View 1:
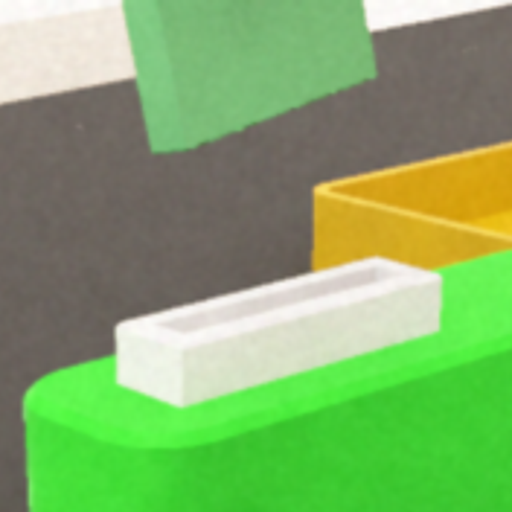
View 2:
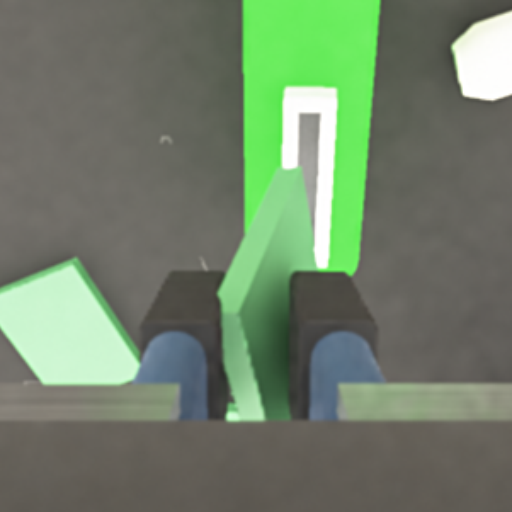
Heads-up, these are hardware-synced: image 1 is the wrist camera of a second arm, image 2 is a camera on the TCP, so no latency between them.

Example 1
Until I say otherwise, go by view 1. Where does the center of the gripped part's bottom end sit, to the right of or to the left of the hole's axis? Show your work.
Leading end at (270, 113), hole at (285, 298)
Gap along the axis ≈ 20.0 mm
Pushed straight in, it lands at (267, 301)
Its miss has a component of 17.4 px to the left
Scale that way ≈ 9.1 px/mm
Offset = 17.4 / 9.1 = 1.9 mm
Answer: Left
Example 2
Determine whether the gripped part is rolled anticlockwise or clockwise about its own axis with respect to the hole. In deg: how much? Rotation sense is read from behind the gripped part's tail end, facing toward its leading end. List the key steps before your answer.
Across its leading end, its midline runs from (252, 115) to (287, 111)
Matched to the hole, that would run from (255, 114) to (284, 112)
So it's rolled about 10° anticlockwise
Answer: Anticlockwise, 10°
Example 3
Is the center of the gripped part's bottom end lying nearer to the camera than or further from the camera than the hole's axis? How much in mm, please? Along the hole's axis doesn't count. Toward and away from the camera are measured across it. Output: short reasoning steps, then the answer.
View 1: leading end at (270, 113), hole at (285, 298)
View 2: leading end at (303, 242), hole at (306, 188)
Let g be the gap along the axis, d the offset away from view 1's camera, and s the offset to the right in view 1
s ≈ -1.9 mm
In view 1 it looks 18.8 mm out along the axis: 0.96 g + 0.28 d = 18.8
In view 2 it looks 10.6 mm out along the axis: 0.42 g - 0.62 d - 0.66 s = 10.6
Solving: g = 20.0 mm, d = -1.5 mm
Answer: Nearer, 1.5 mm
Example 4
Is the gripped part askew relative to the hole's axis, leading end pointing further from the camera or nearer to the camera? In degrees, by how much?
Nearer, 4°
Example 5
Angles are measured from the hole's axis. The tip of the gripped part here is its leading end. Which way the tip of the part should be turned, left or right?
It should be turned to the left.
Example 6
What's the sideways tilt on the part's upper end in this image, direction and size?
Left, 12°
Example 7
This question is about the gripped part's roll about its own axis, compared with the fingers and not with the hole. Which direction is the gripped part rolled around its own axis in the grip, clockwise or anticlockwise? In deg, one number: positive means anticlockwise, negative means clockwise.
11
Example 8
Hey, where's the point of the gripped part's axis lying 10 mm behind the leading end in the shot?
(251, 14)
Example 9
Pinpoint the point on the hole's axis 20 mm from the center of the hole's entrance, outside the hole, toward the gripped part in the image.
(288, 111)
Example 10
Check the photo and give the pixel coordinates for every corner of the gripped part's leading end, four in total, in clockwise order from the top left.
(152, 154), (342, 80), (376, 76), (187, 150)
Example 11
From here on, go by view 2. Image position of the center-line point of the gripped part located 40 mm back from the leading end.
(252, 378)
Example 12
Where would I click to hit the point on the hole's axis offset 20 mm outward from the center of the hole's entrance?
(305, 231)
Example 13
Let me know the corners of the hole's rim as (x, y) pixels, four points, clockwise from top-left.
(297, 111), (322, 111), (315, 257), (293, 257)
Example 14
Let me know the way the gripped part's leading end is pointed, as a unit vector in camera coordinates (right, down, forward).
[0.25, -0.65, 0.72]
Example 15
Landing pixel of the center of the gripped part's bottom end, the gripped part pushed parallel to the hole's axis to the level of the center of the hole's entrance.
(305, 198)
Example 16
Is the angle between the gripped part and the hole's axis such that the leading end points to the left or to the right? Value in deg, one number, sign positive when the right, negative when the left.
11
